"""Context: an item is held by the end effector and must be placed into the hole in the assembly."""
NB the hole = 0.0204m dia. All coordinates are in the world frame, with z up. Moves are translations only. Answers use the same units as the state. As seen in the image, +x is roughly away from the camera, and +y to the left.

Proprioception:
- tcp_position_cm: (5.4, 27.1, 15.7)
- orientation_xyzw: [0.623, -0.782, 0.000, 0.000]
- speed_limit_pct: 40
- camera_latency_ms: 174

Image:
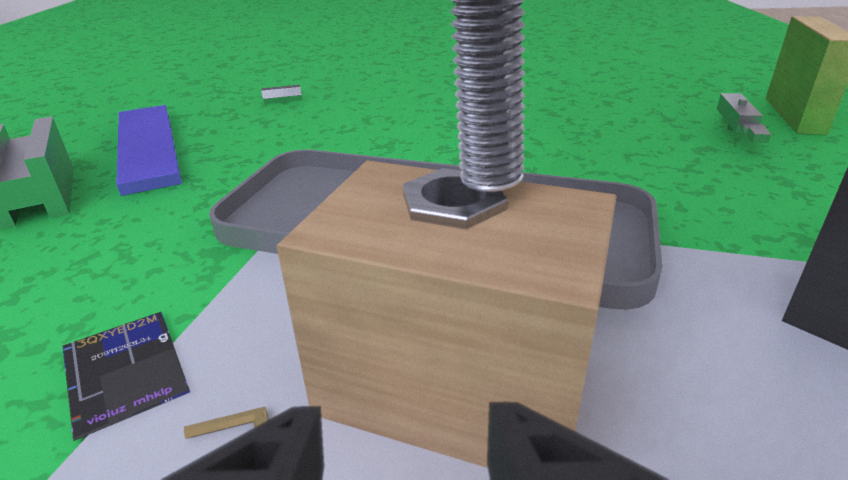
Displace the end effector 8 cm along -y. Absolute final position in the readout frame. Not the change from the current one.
(5.4, 19.1, 15.7)
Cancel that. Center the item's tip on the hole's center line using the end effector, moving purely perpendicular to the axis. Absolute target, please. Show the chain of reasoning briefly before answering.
Now at (5.4, 27.1, 15.7)
Move by (-0.3, 1.2, 0.0)
x: 5.4 - 0.3 = 5.1
y: 27.1 + 1.2 = 28.3
z: 15.7 + 0.0 = 15.7
Answer: (5.1, 28.3, 15.7)
